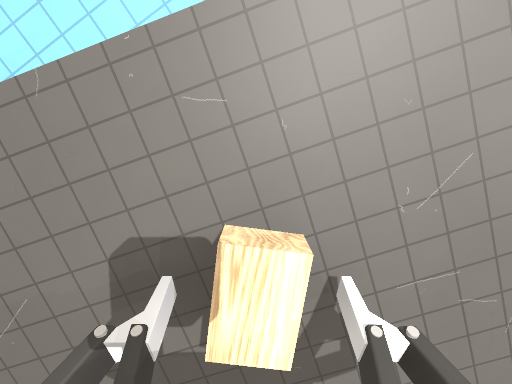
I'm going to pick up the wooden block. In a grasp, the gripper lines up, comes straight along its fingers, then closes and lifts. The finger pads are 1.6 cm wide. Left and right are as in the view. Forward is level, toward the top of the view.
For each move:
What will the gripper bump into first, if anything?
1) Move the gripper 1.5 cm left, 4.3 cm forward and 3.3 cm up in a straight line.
Nothing
